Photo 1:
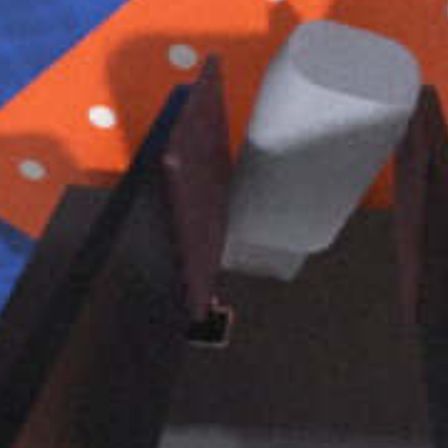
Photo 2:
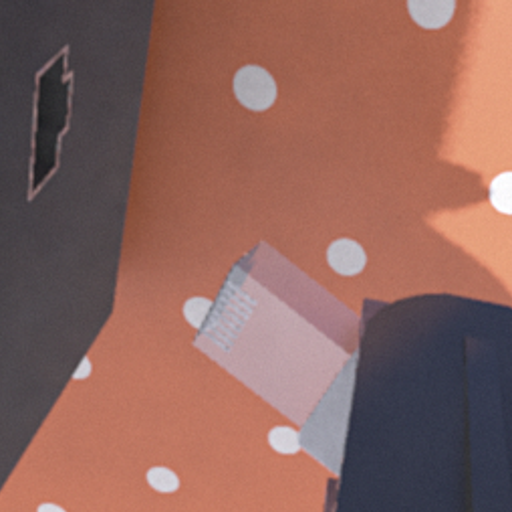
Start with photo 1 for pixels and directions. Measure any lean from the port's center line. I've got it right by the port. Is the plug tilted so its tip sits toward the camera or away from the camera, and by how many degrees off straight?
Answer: Tip away from the camera, 16.3°
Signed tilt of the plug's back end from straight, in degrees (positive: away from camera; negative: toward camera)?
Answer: -16.3°
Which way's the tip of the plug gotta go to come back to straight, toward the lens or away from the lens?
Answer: Toward
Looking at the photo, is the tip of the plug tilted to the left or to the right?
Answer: To the left.
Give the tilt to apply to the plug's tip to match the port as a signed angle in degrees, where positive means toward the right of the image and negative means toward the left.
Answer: +10.1°
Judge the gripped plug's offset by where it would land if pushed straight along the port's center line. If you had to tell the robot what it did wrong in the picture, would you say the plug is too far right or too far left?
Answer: I'd say it's too far right.
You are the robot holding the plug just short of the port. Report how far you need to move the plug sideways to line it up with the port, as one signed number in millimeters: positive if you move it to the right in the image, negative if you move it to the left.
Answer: -11.3 mm
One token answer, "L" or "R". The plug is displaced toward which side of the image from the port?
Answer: R
